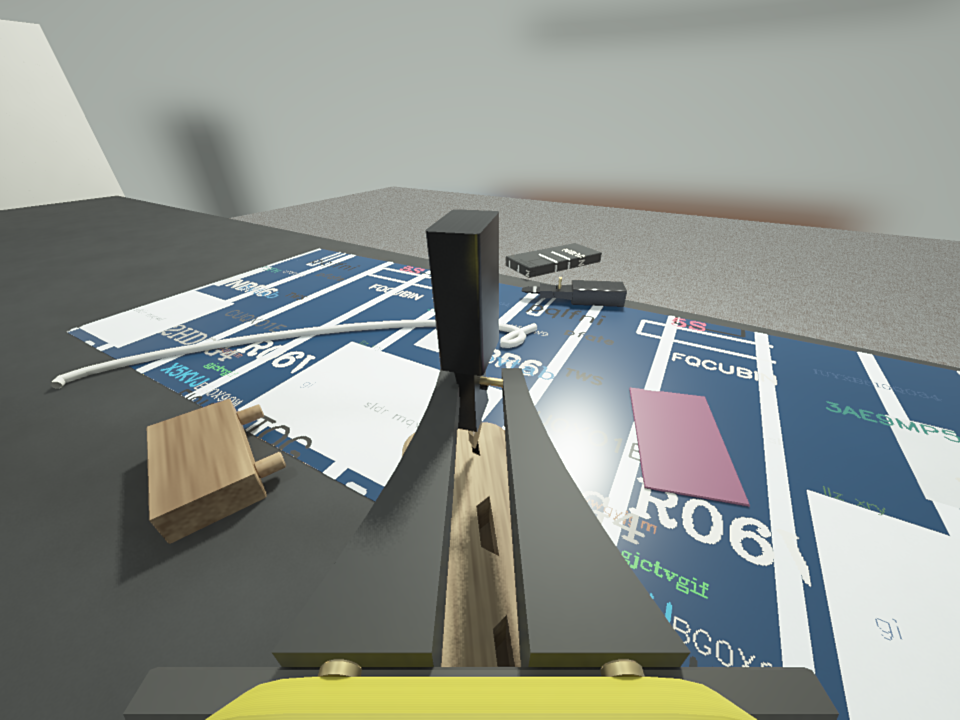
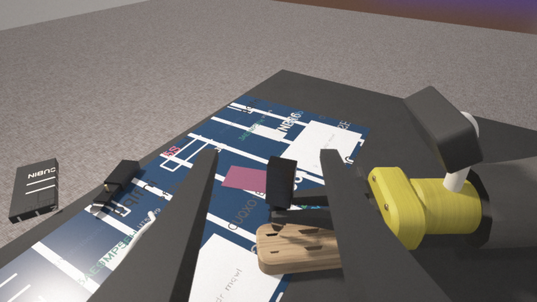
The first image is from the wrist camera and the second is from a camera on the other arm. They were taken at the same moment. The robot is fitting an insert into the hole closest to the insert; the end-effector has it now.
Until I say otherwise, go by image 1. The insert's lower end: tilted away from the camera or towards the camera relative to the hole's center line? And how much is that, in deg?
away, 2°
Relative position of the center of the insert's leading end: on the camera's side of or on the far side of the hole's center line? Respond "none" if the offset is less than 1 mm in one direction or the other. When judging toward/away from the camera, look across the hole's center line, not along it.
camera's side
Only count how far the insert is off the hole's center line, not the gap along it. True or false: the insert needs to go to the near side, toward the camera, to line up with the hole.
False
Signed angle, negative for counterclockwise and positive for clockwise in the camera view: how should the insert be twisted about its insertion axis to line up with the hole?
-22°
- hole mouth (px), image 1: [475, 444]
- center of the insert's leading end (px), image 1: [475, 442]
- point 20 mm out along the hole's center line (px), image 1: [473, 406]
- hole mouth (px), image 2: [272, 234]
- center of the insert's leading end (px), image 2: [276, 230]
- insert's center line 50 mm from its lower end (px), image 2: [279, 193]
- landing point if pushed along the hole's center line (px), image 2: [276, 234]
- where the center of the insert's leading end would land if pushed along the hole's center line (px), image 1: [475, 452]
